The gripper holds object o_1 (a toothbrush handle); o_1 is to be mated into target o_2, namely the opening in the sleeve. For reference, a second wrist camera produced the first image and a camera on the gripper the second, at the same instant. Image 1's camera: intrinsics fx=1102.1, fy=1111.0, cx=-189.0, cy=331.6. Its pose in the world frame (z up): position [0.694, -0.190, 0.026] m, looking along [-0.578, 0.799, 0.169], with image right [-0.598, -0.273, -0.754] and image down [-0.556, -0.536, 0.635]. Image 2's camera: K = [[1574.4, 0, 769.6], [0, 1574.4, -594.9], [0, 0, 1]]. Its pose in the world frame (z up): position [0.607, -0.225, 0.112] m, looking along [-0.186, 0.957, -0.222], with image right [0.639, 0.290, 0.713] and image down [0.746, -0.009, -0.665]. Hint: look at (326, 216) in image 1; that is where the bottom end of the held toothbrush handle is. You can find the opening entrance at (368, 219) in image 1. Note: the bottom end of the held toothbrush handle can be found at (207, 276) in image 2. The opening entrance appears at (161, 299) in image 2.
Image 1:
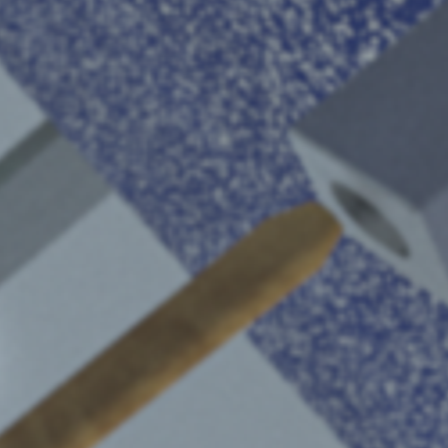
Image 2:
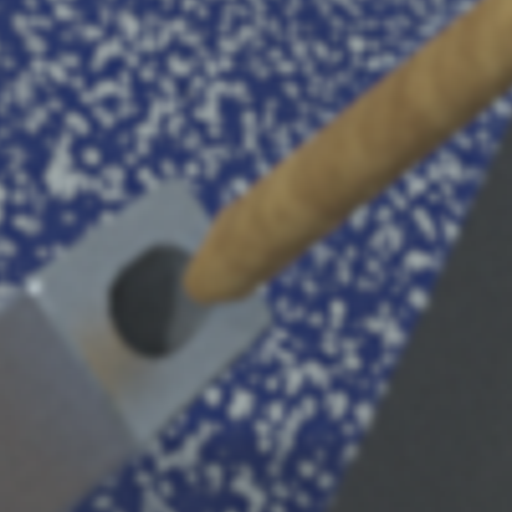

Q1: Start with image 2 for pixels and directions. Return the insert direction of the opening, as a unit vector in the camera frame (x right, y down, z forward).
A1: [-0.71, 0.67, 0.22]
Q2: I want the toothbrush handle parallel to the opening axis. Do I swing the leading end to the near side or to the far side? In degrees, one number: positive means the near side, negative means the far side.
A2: 2
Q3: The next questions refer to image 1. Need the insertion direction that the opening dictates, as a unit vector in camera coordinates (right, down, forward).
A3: [0.75, -0.64, -0.17]
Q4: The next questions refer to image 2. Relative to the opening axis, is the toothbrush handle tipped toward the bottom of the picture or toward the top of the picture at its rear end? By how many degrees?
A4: Down, 1°
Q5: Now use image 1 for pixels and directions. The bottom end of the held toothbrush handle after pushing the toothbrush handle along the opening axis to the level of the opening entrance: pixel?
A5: (346, 199)
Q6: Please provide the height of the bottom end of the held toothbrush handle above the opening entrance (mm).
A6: 2.4 mm
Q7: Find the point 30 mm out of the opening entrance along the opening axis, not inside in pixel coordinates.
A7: (120, 413)
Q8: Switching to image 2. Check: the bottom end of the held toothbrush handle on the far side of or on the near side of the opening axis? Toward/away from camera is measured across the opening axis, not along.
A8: Far side
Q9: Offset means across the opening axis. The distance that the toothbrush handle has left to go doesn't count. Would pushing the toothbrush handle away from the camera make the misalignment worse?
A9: Yes
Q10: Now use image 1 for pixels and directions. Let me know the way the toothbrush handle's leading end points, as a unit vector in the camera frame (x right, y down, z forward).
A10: [0.76, -0.64, -0.13]
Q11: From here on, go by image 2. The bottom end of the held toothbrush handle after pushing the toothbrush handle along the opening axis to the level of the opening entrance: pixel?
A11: (189, 291)
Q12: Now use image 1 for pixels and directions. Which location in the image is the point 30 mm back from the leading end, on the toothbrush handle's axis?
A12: (85, 408)
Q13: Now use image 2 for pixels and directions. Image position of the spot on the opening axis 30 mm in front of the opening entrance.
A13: (397, 96)
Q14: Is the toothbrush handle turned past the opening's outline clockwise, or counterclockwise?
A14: counterclockwise
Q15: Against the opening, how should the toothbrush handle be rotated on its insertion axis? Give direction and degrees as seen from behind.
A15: Clockwise 23°
